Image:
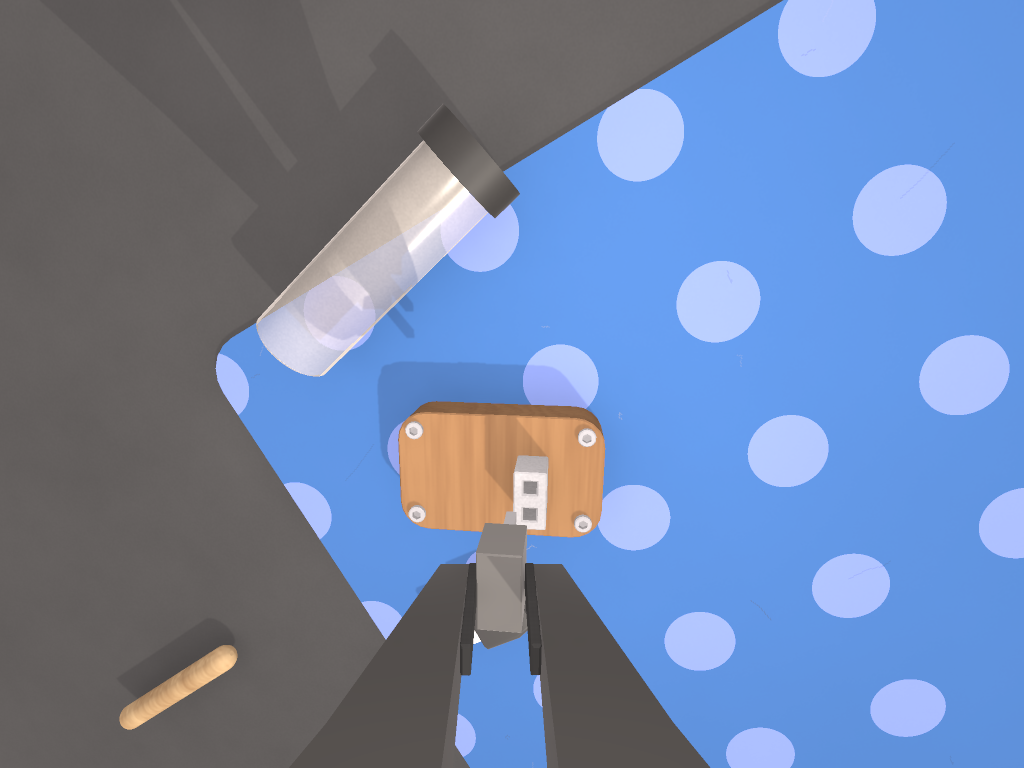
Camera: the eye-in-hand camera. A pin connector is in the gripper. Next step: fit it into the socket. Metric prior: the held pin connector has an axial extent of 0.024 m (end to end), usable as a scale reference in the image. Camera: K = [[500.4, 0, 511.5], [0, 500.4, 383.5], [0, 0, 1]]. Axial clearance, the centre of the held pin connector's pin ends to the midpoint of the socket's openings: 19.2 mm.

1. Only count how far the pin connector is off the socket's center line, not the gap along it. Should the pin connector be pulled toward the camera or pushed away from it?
pushed
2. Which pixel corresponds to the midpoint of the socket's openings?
(529, 501)
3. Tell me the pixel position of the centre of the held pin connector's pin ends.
(511, 531)
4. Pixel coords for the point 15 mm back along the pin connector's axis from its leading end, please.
(504, 568)
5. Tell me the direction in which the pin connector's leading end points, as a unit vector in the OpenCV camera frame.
[0.10, -0.23, 0.97]
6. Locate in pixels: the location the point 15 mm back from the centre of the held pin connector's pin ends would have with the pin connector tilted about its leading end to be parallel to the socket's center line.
(504, 568)
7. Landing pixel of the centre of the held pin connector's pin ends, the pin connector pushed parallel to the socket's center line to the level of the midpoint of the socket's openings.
(518, 495)
